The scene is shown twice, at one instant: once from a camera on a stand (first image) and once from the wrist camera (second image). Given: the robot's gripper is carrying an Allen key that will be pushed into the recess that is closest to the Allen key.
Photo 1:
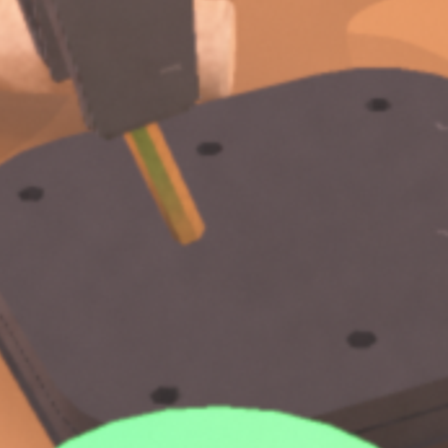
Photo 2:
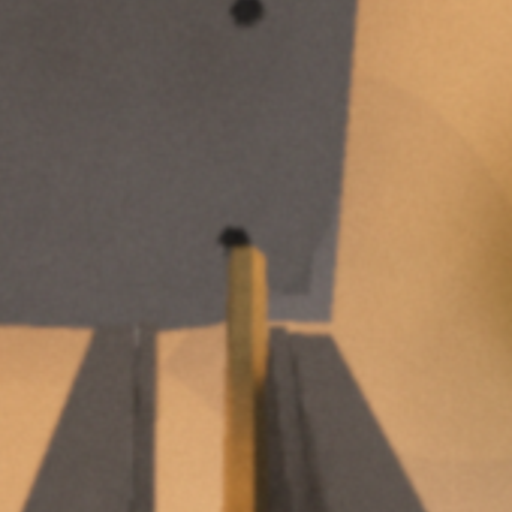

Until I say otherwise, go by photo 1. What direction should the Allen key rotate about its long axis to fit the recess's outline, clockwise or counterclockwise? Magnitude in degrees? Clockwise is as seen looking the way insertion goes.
13.8° clockwise
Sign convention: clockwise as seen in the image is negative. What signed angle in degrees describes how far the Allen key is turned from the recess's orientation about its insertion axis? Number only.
13.8
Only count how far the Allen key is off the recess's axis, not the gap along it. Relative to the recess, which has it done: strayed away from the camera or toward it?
away
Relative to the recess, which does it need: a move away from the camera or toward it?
toward
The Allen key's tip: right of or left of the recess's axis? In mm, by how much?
4.1 mm right
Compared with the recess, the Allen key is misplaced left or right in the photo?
Right
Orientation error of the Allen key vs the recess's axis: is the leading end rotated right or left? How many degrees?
16.8° right
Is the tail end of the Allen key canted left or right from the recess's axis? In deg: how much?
16.8° left
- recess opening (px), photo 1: [165, 395]
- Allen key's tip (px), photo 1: [189, 235]
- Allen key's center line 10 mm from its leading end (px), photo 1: [156, 163]
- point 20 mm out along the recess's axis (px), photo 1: [151, 243]
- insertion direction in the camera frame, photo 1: [0.04, 0.81, 0.59]
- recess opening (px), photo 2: [233, 241]
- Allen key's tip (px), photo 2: [246, 260]
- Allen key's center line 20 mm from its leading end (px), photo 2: [245, 398]
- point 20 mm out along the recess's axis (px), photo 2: [243, 304]
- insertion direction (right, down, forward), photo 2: [-0.01, -0.36, 0.93]
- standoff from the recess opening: 19.9 mm
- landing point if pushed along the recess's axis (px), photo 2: [236, 202]
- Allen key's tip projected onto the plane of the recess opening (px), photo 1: [201, 385]
